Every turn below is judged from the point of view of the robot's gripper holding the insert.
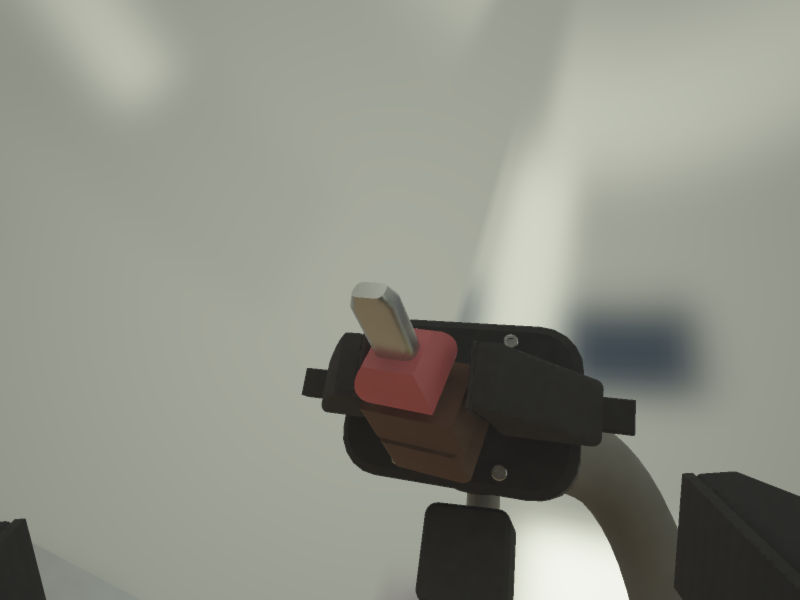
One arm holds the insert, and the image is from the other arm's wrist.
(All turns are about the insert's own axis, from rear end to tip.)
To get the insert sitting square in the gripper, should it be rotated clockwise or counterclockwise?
Clockwise
